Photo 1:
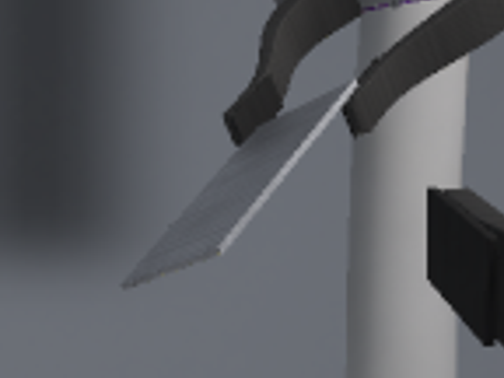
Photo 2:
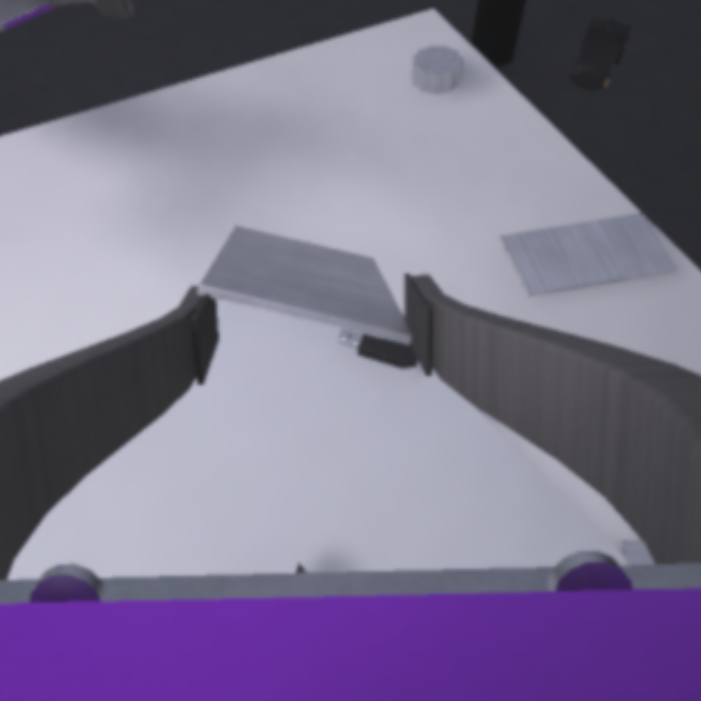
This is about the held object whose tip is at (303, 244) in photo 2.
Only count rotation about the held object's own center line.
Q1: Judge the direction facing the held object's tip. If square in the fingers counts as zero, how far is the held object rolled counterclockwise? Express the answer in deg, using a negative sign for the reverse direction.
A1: 16
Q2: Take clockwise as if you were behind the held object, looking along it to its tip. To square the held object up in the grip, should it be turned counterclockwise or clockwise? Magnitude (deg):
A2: Counterclockwise, 16 degrees
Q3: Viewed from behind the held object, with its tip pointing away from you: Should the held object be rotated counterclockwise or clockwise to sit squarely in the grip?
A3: Counterclockwise
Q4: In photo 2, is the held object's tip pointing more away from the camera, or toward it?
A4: Away
